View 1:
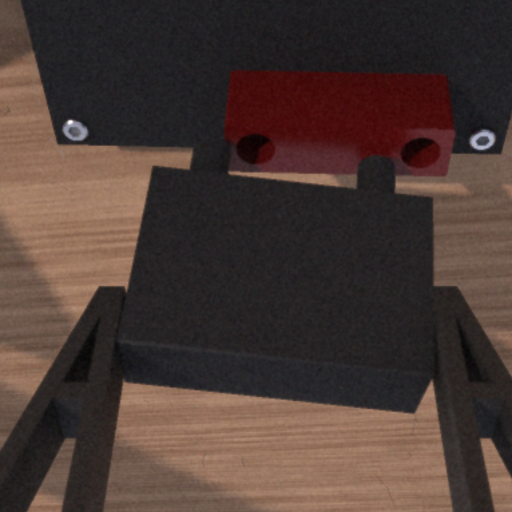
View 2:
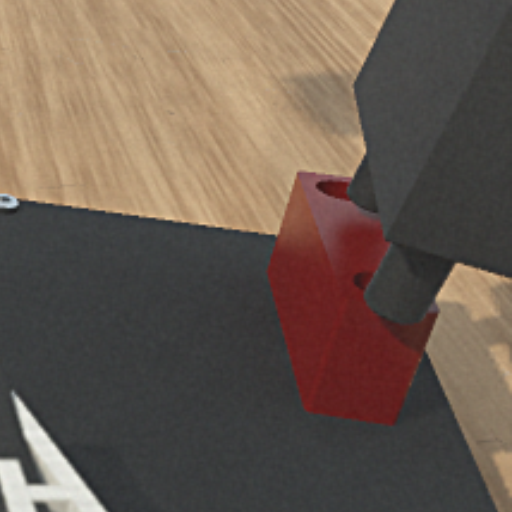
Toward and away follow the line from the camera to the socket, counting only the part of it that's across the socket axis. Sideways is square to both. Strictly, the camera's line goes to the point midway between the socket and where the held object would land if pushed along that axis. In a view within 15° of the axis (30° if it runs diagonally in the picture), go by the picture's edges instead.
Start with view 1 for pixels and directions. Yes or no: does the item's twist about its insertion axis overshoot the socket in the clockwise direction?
Yes
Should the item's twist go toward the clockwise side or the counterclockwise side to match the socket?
counterclockwise
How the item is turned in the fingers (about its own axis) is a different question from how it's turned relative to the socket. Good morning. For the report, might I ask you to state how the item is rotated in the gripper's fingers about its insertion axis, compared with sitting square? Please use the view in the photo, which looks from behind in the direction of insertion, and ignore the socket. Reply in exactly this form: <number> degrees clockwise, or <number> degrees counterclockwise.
4.2 degrees clockwise
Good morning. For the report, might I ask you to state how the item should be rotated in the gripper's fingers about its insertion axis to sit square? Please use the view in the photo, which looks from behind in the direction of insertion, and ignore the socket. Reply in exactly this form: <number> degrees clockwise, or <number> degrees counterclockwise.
4.2 degrees counterclockwise
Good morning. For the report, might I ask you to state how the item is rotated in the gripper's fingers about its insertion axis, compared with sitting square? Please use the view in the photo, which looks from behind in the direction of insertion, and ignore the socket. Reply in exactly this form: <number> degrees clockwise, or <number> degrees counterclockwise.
4.2 degrees clockwise
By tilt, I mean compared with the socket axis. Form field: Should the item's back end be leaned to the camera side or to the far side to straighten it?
The back end should be leaned 7.5° to the camera side.
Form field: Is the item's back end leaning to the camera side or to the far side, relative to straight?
The back end leans 7.5° to the far side.
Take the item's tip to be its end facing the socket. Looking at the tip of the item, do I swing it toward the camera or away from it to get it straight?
Away
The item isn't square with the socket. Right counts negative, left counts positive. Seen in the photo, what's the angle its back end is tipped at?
3.0°
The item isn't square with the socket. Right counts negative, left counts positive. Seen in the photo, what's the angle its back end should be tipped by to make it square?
-3.0°
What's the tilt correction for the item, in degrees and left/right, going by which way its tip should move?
3.0° left
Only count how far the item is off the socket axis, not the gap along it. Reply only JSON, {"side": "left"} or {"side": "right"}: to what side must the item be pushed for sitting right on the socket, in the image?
{"side": "right"}
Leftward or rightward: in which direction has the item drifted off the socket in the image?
Leftward
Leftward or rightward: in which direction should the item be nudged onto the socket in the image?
Rightward
